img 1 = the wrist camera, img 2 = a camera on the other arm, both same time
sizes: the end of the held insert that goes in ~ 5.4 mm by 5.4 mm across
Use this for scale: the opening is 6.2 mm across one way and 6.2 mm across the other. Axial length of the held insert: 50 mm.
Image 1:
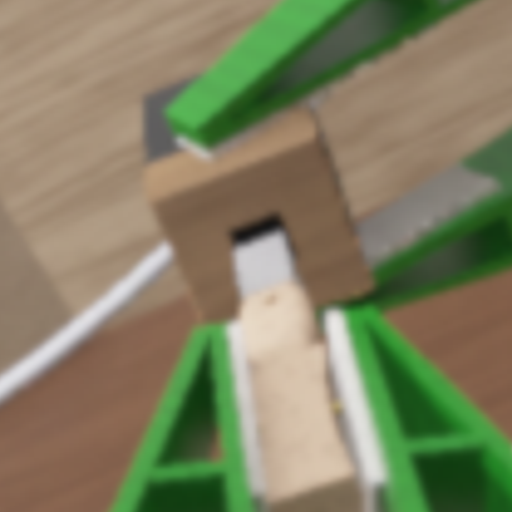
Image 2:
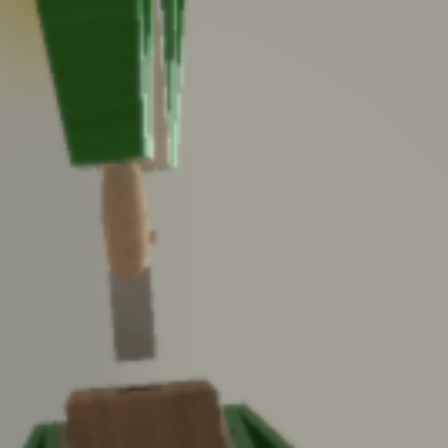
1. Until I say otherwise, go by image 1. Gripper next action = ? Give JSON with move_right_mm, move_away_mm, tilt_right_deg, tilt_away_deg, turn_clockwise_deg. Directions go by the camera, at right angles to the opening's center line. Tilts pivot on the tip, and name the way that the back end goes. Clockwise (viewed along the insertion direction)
{"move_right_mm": -0.1, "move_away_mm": -0.3, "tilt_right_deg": 0, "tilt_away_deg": 0, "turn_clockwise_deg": 0}
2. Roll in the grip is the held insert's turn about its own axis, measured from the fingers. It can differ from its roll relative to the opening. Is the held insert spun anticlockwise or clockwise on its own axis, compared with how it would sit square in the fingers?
anticlockwise
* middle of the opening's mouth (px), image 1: x=262, y=244
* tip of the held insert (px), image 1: x=266, y=262
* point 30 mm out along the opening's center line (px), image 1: x=287, y=371
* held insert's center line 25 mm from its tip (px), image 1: x=287, y=369
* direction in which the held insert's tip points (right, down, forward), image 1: [-0.03, -0.49, 0.87]
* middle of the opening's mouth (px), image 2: x=140, y=389
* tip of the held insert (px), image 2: x=135, y=359
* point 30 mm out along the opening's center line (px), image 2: x=123, y=159
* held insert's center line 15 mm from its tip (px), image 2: x=127, y=245
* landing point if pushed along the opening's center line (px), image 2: x=137, y=389
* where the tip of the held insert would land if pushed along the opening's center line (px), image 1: x=263, y=247
